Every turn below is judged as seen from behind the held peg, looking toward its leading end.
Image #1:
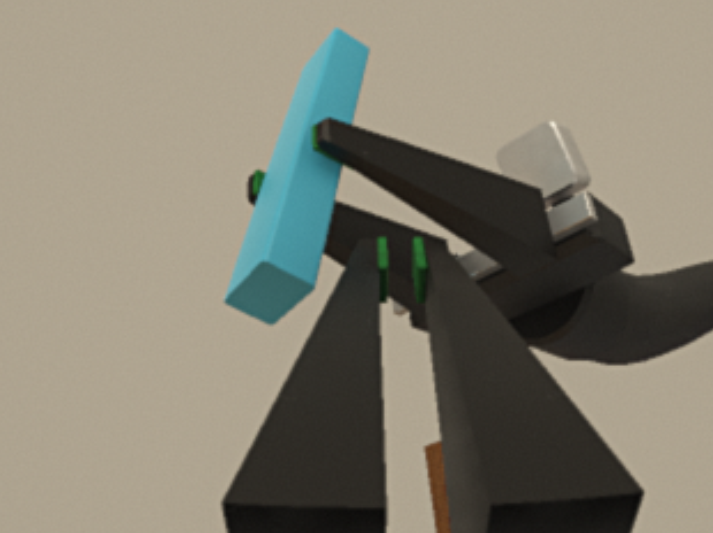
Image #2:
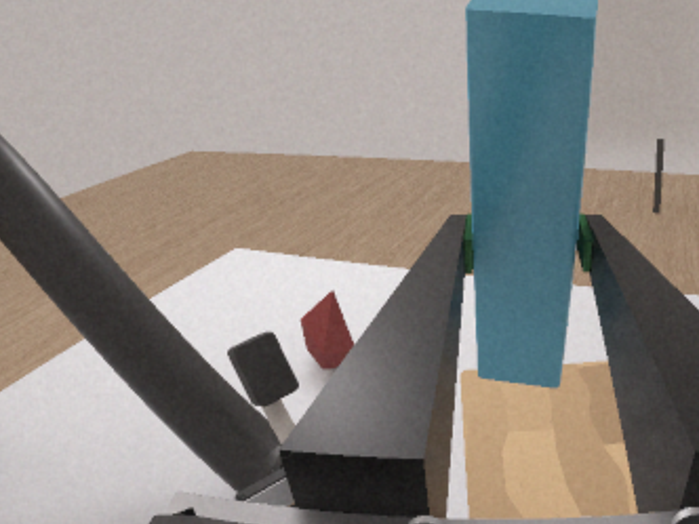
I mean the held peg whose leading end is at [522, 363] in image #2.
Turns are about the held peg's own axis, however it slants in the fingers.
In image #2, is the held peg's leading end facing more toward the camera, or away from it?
away

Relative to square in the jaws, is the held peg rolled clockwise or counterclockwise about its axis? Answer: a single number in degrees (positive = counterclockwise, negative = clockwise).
-10
